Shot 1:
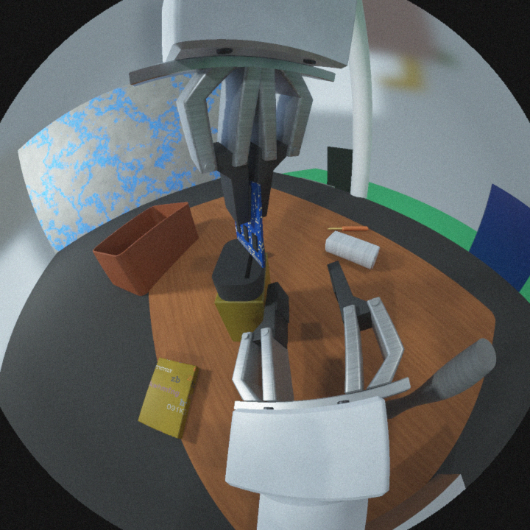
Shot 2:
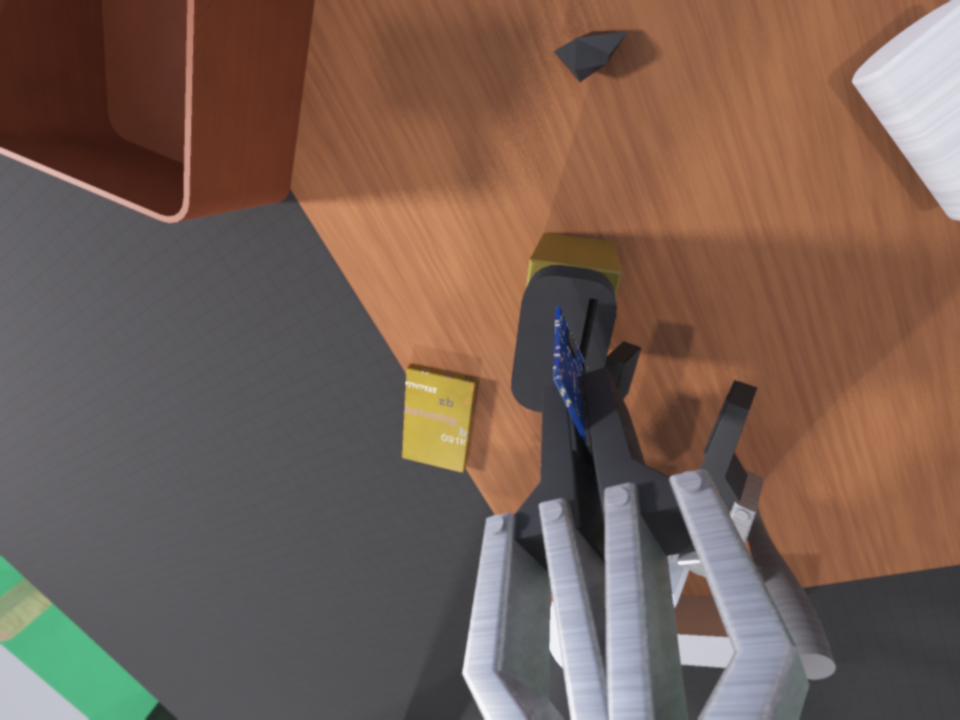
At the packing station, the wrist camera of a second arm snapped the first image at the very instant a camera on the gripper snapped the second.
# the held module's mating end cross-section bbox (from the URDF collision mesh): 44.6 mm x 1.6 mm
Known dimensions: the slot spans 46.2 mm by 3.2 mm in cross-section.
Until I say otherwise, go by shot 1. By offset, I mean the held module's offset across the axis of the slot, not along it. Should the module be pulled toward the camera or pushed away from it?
pulled

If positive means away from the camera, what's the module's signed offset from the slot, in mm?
+1.2 mm
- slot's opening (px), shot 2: [582, 355]
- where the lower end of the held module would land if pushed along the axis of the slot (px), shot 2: [581, 353]
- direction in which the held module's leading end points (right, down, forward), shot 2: [0.15, -0.43, 0.89]
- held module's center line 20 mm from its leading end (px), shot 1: [246, 227]
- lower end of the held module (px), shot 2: [581, 358]
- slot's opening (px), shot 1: [250, 257]
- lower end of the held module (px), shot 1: [249, 251]
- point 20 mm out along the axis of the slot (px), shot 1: [246, 234]
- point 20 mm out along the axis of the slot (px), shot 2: [581, 379]
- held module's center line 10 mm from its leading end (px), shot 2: [582, 370]

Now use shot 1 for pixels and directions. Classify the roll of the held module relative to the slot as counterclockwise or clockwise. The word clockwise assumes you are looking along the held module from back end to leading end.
counterclockwise

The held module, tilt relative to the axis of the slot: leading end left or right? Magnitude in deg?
left, 3°

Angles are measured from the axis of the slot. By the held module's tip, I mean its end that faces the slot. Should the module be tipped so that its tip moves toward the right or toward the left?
Its tip should move toward the right.

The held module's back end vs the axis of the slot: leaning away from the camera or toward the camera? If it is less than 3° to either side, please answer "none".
none
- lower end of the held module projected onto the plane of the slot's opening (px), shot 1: [250, 256]

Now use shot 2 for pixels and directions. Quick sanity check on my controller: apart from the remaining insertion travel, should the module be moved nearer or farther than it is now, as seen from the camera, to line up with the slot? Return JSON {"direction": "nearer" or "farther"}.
{"direction": "farther"}

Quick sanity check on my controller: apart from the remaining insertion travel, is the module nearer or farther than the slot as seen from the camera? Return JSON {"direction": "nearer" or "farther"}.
{"direction": "nearer"}
